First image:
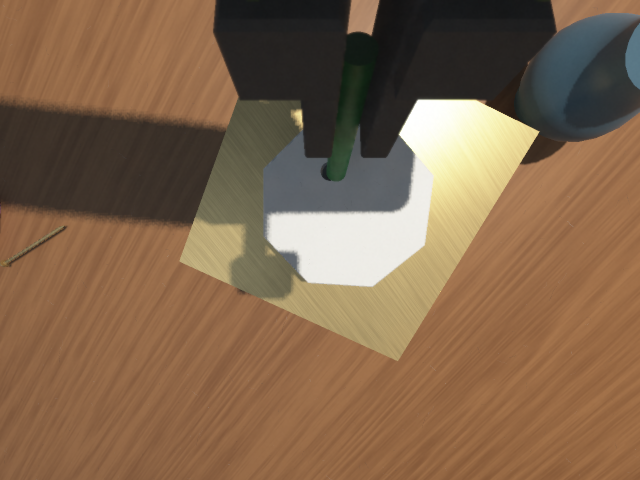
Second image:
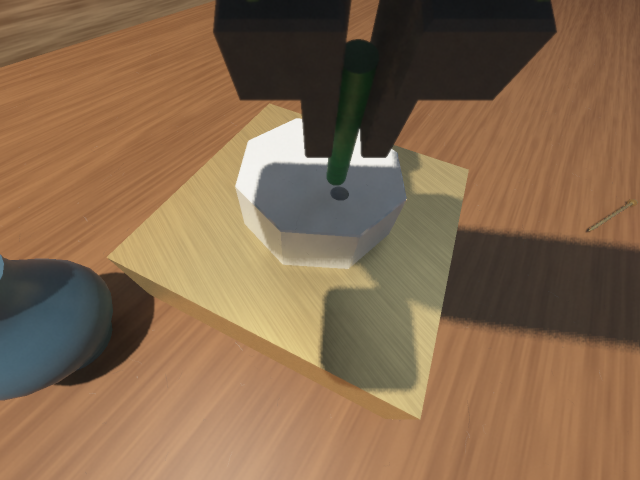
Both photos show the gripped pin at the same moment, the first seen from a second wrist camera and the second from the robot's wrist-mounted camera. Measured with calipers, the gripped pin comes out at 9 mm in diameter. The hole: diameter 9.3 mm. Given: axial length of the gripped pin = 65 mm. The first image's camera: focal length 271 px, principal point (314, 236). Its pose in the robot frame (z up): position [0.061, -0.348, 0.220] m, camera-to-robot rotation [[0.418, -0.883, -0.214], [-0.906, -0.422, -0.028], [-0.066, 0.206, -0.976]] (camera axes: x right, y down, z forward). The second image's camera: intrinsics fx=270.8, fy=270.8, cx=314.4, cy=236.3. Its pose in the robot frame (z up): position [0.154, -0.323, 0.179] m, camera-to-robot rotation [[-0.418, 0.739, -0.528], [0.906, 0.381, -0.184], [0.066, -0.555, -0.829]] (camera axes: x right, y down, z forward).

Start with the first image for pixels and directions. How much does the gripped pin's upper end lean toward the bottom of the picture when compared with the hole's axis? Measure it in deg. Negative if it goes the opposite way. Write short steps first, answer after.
Leading end at (336, 172)
50 mm back along its center line: (349, 96)
If it were straight, that would be at (338, 167)
The difference has a component of 73.9 px toward the top of the picture
At about 3.8 px/mm, that's 73.9 / 3.8 = 19.4 mm
Its upper end leans asin(19.4 / 50) = 23° that way, so its leading end points toward the bottom of the picture
Answer: -23

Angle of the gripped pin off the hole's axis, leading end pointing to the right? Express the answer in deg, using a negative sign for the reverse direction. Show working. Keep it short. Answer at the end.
Leading end at (336, 172)
50 mm back along its center line: (349, 96)
If it were straight, that would be at (338, 167)
The difference has a component of 10.9 px to the right
At about 3.61 px/mm, that's 10.9 / 3.61 = 3.0 mm
Its upper end leans asin(3.0 / 50) = 3° that way, so its leading end points to the left
Answer: -3
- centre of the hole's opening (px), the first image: (329, 171)
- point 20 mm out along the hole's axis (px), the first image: (329, 169)
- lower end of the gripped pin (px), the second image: (336, 176)
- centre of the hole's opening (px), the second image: (339, 193)
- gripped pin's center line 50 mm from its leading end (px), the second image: (350, 102)
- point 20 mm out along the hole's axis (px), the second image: (346, 161)
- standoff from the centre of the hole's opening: 10.3 mm
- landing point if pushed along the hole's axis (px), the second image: (333, 192)
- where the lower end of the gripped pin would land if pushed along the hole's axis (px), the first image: (335, 172)

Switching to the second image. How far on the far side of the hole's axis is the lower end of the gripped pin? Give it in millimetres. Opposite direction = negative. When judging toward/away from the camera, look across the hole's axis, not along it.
0.2
